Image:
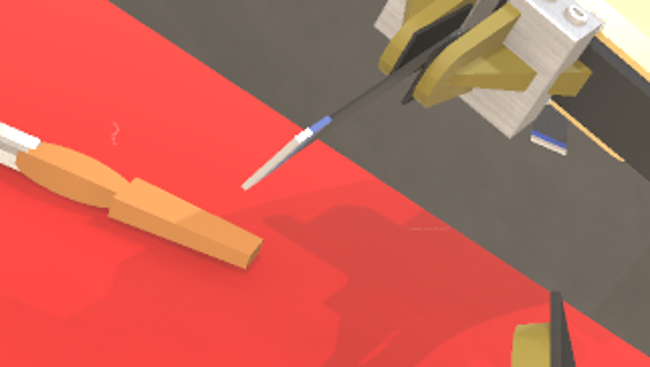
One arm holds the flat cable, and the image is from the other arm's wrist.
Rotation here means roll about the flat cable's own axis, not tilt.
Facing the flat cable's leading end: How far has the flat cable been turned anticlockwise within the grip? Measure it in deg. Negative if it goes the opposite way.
-15
